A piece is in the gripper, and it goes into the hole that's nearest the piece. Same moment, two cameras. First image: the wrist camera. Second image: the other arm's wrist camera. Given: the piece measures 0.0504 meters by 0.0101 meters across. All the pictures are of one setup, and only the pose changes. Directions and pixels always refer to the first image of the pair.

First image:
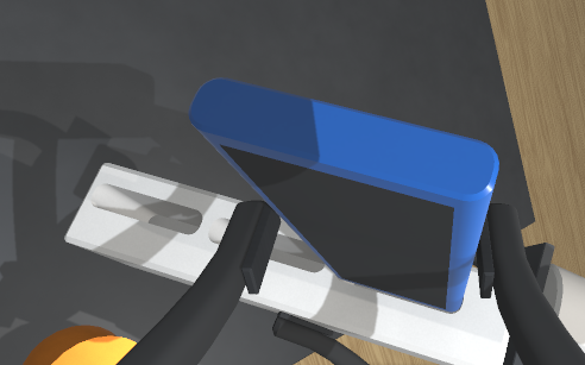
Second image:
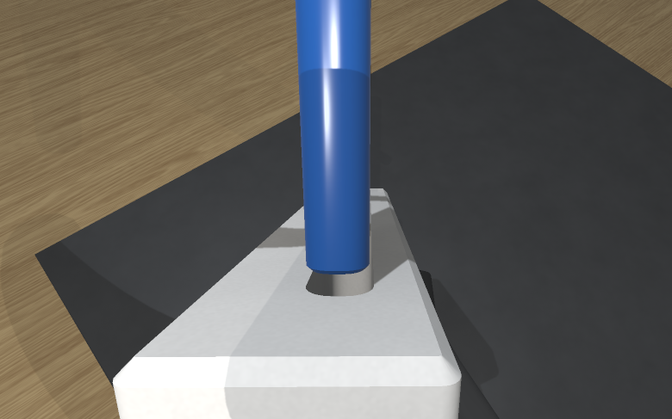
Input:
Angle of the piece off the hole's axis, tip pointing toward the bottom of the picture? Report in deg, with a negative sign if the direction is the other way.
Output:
0.0
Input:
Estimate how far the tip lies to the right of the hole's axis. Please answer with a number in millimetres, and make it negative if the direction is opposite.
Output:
0.1
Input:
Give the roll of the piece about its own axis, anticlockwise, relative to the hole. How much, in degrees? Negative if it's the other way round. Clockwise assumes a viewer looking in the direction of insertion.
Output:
0.0

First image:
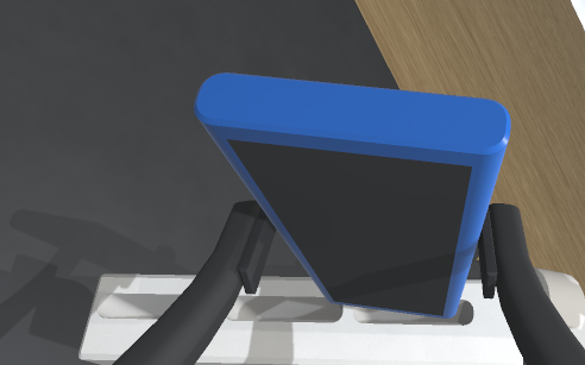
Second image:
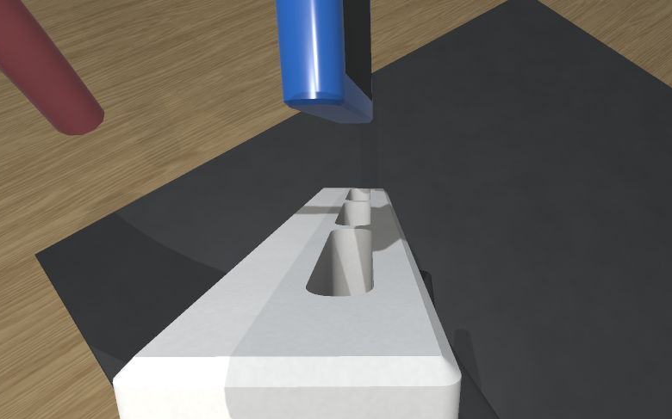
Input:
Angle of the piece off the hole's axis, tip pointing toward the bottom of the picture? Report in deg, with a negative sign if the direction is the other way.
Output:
-1.7
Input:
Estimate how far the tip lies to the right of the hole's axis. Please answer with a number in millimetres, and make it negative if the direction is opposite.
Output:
-8.1
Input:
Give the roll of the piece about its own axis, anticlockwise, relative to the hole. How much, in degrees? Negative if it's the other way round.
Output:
-6.5

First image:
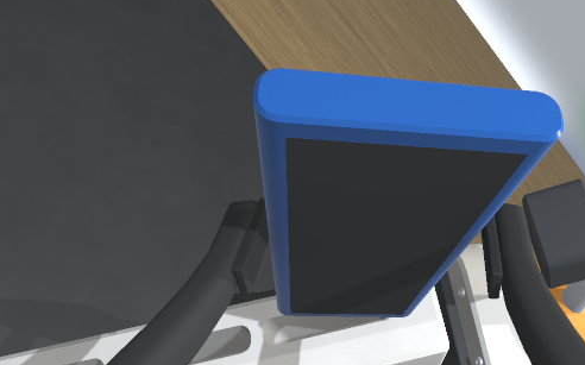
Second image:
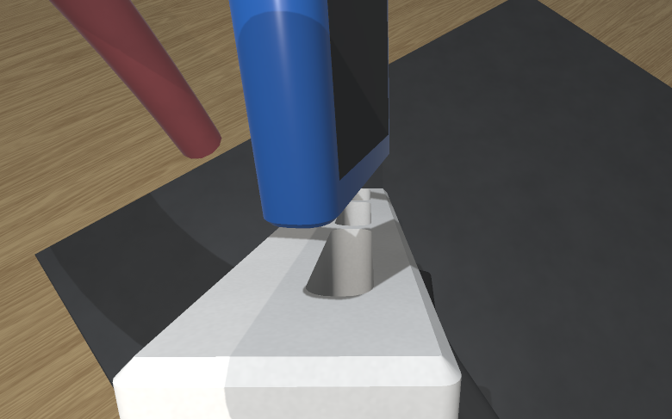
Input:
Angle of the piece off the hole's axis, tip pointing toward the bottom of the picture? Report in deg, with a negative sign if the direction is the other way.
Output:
0.0
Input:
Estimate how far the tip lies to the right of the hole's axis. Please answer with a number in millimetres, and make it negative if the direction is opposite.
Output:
9.3
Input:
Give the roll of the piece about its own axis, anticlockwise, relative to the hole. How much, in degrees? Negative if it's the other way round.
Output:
-11.7
